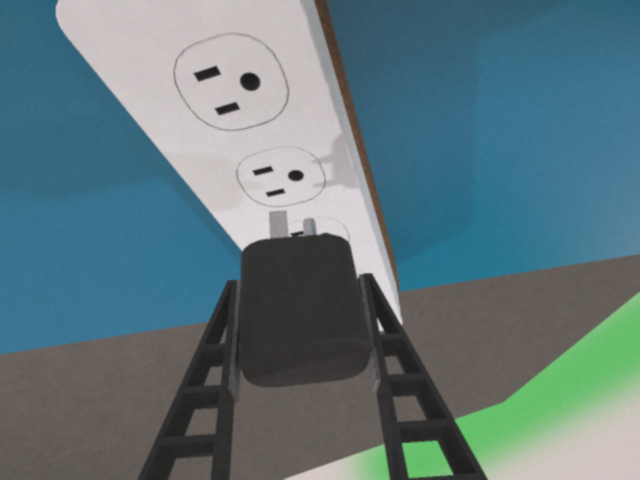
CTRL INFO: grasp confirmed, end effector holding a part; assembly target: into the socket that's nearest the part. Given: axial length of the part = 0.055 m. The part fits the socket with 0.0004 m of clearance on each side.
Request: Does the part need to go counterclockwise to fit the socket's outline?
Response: Yes
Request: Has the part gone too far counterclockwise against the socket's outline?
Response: No
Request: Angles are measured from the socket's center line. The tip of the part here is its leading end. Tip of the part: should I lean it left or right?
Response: Right.
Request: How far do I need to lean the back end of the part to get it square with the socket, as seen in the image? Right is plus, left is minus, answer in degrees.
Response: -4.6°
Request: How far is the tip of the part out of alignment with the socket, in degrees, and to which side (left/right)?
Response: 4.6 degrees, left
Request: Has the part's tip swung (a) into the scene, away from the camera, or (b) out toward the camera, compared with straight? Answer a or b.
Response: a
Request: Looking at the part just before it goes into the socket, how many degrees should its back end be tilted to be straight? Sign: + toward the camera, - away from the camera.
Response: -3.7°
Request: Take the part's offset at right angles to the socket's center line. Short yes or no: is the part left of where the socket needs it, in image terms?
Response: No
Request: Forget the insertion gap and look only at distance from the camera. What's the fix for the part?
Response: Move it toward the camera.
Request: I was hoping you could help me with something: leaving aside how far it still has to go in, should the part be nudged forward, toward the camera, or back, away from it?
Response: forward
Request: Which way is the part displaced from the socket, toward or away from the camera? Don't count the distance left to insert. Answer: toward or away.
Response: away
